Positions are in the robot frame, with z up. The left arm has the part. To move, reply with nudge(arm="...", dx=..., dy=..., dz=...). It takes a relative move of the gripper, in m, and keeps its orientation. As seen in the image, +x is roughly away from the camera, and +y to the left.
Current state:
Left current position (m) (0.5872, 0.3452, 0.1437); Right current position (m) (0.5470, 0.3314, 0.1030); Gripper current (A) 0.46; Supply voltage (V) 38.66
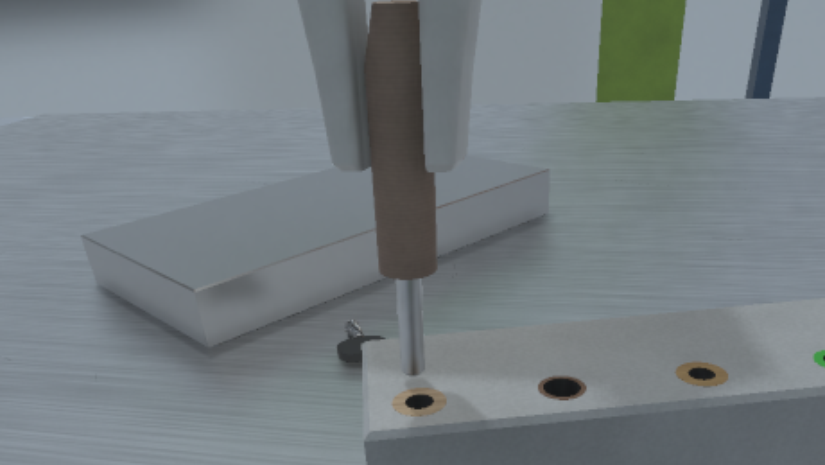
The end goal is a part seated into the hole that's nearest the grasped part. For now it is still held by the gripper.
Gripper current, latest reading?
0.46 A
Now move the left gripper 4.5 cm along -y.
nudge(arm="left", dx=0.0000, dy=-0.0450, dz=0.0000)
